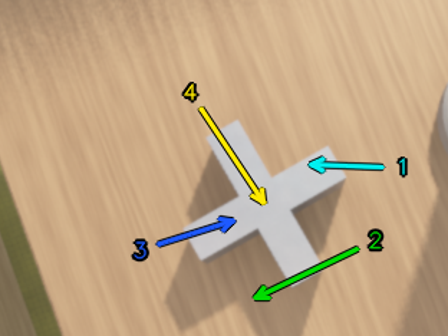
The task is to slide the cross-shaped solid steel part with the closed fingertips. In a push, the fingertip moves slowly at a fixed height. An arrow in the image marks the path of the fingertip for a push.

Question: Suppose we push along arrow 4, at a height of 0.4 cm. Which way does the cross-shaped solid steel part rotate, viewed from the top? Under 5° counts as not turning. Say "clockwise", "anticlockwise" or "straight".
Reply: straight
